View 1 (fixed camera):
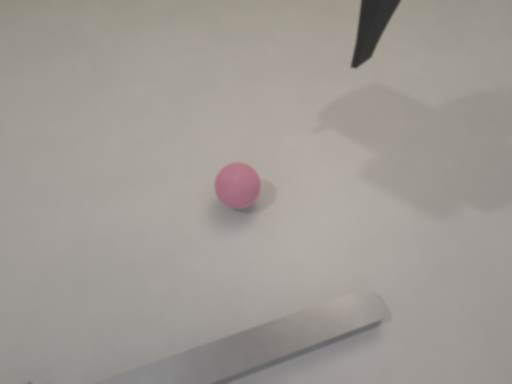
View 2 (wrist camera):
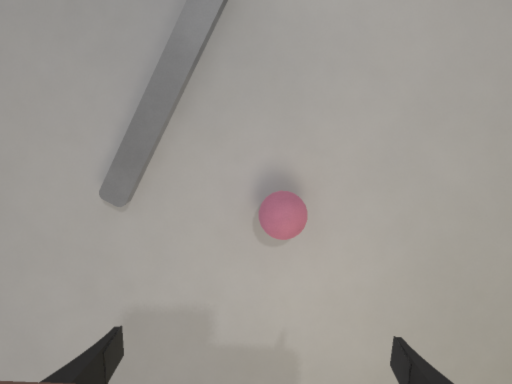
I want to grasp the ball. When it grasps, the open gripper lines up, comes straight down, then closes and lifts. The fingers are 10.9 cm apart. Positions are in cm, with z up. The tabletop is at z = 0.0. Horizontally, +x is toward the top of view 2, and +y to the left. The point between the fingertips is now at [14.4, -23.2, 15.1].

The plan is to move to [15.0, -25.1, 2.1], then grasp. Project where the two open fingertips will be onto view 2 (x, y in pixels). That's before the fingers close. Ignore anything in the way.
[213, 225] and [355, 230]

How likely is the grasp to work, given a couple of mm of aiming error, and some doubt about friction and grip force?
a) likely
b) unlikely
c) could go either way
a

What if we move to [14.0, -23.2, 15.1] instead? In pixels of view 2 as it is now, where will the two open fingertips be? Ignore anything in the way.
[124, 348] and [390, 359]

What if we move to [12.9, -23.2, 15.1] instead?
[126, 373] and [388, 383]

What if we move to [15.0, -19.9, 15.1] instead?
[41, 326] and [309, 336]

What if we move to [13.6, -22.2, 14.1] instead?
[112, 343] and [359, 352]

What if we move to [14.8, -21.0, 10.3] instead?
[117, 276] and [319, 283]

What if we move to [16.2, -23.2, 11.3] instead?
[149, 262] and [367, 269]

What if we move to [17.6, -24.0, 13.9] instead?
[146, 256] and [407, 265]
